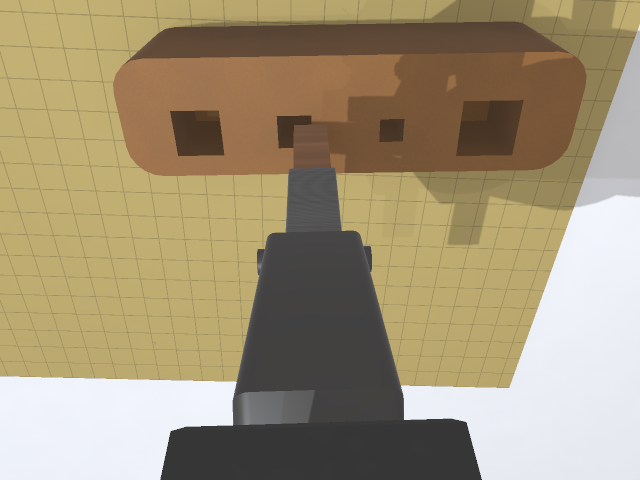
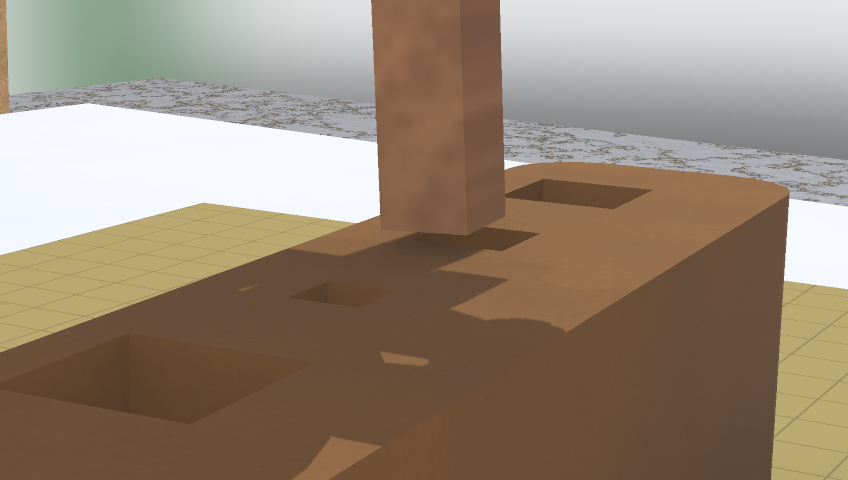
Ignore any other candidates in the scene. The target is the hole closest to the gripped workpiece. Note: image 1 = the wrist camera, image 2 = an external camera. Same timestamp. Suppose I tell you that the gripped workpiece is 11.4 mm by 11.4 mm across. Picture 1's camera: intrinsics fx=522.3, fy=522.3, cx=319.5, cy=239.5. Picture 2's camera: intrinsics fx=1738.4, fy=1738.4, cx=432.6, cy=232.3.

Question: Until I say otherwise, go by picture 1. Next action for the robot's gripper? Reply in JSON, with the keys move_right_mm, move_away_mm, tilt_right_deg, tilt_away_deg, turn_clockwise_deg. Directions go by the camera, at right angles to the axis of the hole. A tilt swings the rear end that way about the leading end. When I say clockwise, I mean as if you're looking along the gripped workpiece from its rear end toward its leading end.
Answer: {"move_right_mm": -5.8, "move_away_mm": -1.4, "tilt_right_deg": -2, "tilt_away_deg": -3, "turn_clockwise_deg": 0}
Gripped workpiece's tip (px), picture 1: (310, 139)
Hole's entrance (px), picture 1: (294, 132)
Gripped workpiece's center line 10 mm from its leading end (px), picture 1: (311, 152)
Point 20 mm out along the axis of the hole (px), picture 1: (292, 155)
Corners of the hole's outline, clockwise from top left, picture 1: (276, 116), (311, 115), (312, 147), (278, 148)
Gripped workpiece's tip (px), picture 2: (444, 222)
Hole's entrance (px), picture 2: (476, 236)
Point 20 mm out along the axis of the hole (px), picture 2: (481, 76)
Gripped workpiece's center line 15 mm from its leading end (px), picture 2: (439, 100)
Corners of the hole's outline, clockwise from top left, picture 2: (411, 240), (452, 223), (540, 233), (502, 251)
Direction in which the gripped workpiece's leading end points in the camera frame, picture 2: [0.04, 0.98, 0.21]
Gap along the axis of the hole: 2.5 mm
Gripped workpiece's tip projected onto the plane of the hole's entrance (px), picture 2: (443, 243)
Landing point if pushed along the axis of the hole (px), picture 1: (310, 136)
